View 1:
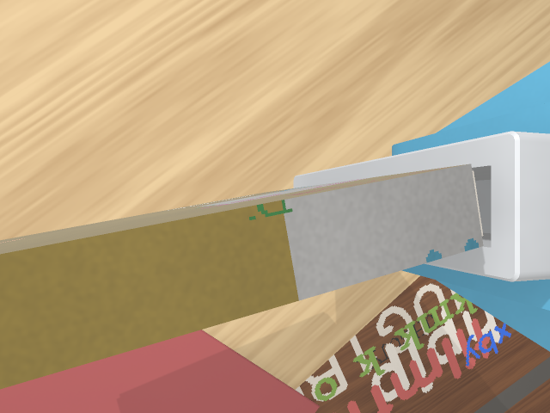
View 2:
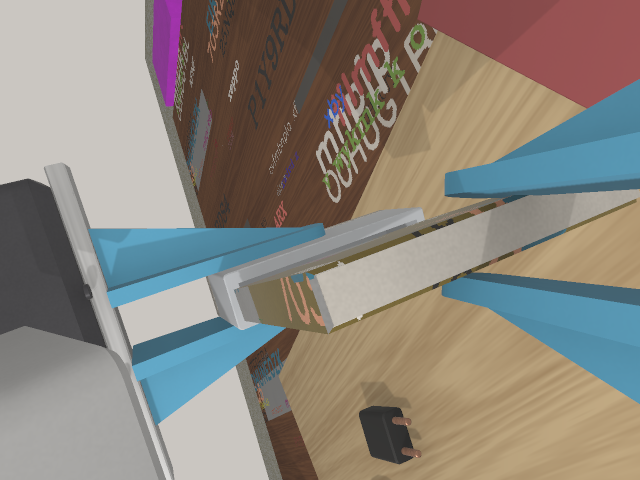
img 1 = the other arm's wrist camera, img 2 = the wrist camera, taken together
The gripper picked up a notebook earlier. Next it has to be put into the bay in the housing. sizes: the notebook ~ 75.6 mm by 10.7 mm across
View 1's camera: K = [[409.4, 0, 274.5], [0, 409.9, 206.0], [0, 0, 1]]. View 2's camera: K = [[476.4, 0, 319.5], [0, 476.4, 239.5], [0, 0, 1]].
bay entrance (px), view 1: [356, 206]
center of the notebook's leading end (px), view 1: [335, 207]
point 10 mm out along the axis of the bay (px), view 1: [316, 206]
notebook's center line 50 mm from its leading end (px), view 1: [83, 260]
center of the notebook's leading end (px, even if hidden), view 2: [340, 266]
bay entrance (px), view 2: [339, 263]
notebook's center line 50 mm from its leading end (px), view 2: [410, 251]
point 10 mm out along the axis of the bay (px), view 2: [353, 264]
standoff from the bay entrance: 7 mm
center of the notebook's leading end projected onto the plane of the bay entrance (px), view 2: [331, 265]
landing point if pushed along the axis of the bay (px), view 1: [364, 207]
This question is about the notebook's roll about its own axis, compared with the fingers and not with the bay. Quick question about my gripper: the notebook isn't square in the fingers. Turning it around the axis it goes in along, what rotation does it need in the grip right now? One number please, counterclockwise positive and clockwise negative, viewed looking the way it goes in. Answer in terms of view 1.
-19°
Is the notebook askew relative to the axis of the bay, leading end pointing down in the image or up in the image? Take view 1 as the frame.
up
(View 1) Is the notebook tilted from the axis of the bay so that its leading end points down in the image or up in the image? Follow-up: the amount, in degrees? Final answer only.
up, 10°
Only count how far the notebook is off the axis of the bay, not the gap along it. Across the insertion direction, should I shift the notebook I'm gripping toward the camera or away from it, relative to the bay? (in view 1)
I should shift it away from the camera.
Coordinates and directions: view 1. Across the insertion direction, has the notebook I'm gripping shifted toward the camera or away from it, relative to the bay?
It has shifted toward the camera.
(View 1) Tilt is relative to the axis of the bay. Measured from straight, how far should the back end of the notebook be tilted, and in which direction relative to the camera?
5°, away from the camera
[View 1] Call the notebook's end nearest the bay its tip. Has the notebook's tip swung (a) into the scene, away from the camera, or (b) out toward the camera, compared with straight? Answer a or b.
a
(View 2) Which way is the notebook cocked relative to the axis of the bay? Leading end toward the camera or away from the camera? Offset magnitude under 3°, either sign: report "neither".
away
